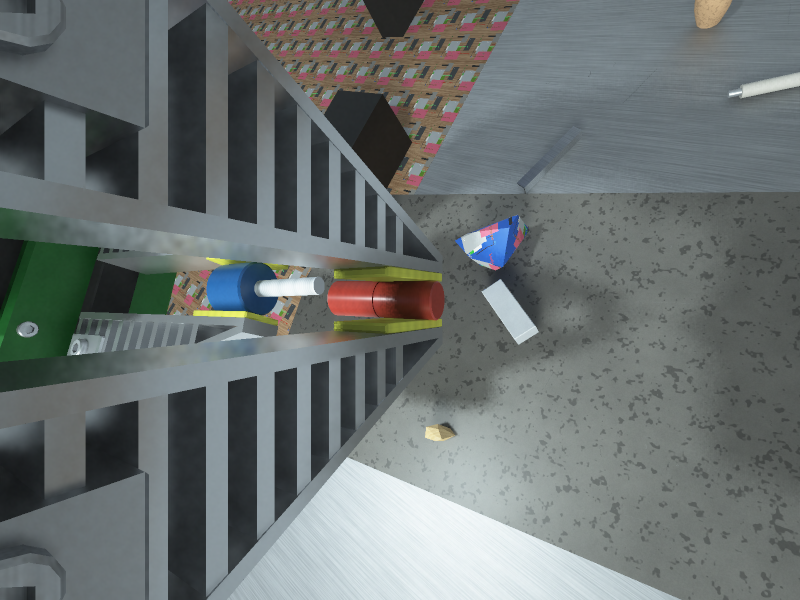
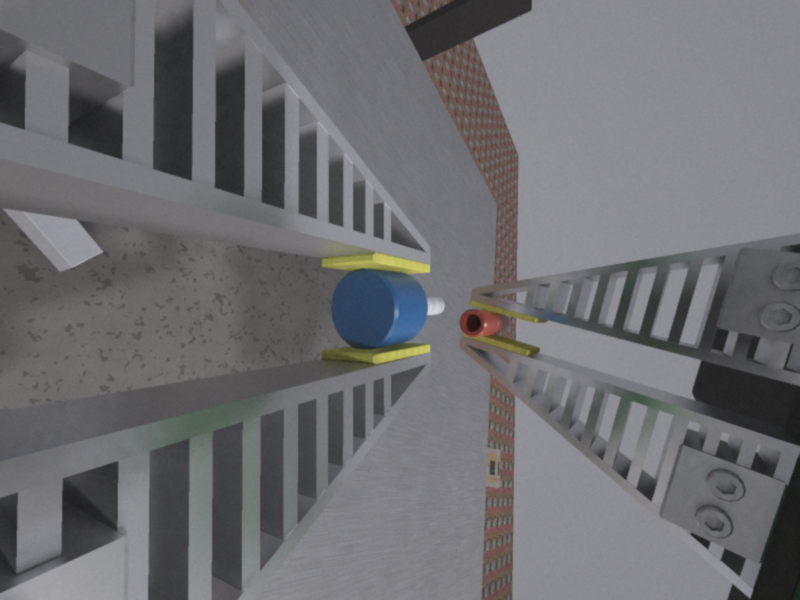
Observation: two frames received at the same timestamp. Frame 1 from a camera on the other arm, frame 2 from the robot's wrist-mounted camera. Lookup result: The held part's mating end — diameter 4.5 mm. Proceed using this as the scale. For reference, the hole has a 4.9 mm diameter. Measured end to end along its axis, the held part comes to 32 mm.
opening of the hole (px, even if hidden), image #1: (336, 298)
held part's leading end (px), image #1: (319, 285)
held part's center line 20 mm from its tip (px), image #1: (260, 288)
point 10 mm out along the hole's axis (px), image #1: (301, 297)
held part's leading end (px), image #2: (436, 305)
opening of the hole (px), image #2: (472, 323)
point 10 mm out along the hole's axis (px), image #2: (458, 323)
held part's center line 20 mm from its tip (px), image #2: (396, 307)
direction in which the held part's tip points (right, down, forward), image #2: [0.50, -0.01, 0.87]
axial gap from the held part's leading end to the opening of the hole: 10.5 mm
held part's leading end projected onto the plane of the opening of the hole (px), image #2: (451, 306)
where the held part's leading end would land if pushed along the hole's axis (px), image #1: (354, 286)
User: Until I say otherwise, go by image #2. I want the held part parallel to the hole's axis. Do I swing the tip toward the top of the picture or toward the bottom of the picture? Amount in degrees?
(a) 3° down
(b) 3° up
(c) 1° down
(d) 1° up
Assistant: a
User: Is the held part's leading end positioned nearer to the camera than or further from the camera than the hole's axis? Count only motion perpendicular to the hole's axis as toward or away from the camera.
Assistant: further
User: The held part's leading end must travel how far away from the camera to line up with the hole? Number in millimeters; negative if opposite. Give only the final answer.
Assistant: -6.0
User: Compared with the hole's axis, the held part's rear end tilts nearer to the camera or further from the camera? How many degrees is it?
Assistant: 0°
